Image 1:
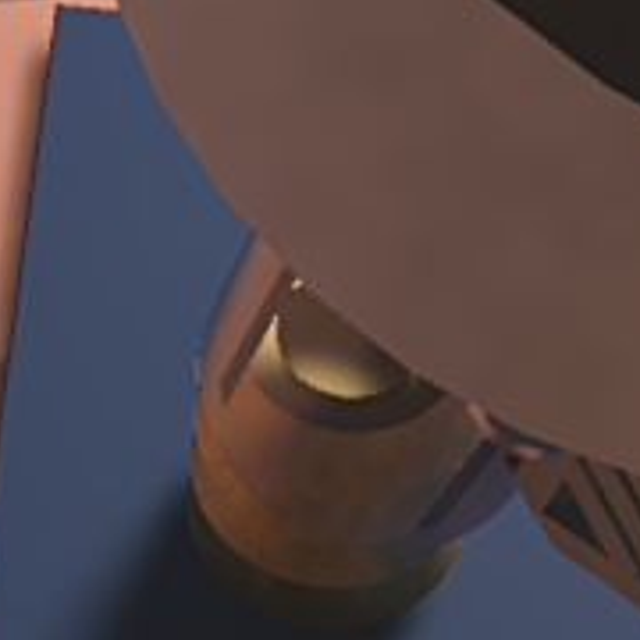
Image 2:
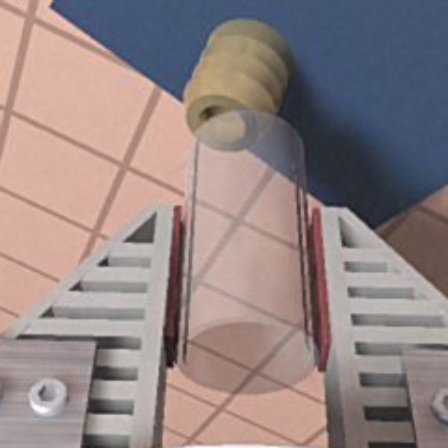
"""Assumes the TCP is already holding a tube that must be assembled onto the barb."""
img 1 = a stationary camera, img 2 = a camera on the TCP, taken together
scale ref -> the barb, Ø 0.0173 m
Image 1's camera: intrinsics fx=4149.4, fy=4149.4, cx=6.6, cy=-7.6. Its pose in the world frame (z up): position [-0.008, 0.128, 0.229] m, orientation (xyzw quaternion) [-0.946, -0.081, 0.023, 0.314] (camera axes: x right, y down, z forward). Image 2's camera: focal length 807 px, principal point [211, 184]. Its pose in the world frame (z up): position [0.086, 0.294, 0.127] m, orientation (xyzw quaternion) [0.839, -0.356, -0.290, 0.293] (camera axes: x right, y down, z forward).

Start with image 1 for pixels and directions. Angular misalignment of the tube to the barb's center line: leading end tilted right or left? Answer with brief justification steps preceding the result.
Leading end at [373, 382]
10 mm back along its center line: [412, 323]
If it were straight, that would be at [388, 286]
The difference has a component of 29.1 px right
At about 18.42 px/mm, that's 29.1 / 18.42 = 1.6 mm
Its rear end leans asin(1.6 / 10) = 9° that way, so its leading end points left
So: left

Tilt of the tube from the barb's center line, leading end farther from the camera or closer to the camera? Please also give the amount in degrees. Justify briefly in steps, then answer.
Leading end at [373, 382]
10 mm back along its center line: [412, 323]
If it were straight, that would be at [388, 286]
The difference has a component of 30.2 px closer to the camera
At about 15.41 px/mm, that's 30.2 / 15.41 = 2.0 mm
Its rear end leans asin(2.0 / 10) = 12° that way, so its leading end points farther from the camera
So: 12 deg farther

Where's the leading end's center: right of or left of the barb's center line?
right

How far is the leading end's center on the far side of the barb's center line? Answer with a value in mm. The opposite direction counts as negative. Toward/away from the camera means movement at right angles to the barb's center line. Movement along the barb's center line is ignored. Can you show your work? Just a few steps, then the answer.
Image 1: leading end at [373, 382], barb at [349, 332]
Image 2: leading end at [245, 152], barb at [221, 124]
Let g be the gap along the axis, d the offset away from image 1's camera, and s the offset to the right in image 1
s ≈ 1.8 mm
In image 1 it looks -2.6 mm out along the axis: 0.54 g + 0.84 d - 0.01 s = -2.6
In image 2 it looks 2.9 mm out along the axis: 0.7 g - 0.26 d - 0.67 s = 2.9
Solving: g = 3.8 mm, d = -5.5 mm
So: -5.5
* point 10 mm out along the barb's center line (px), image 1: [362, 237]
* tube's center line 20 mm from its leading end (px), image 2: [245, 240]
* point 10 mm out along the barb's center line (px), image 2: [205, 162]
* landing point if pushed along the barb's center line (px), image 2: [251, 137]
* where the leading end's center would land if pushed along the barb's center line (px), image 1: [368, 416]
